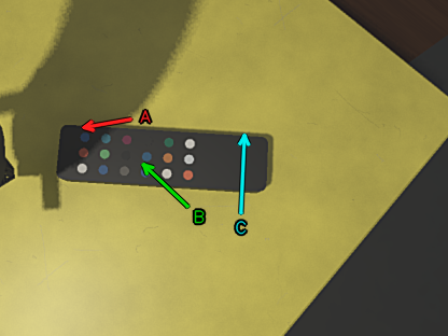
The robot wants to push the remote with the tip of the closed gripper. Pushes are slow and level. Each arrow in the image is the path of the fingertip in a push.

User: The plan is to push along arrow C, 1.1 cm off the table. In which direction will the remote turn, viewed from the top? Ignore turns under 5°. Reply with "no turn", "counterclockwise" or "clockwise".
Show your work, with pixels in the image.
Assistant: The push goes from (241, 213) to (244, 135).
In the image, it goes mostly up.
The center of mass is at (163, 159).
The push's line passes right of the center of mass.
Pushing up, right of the center of mass, turns it counterclockwise.
Answer: counterclockwise
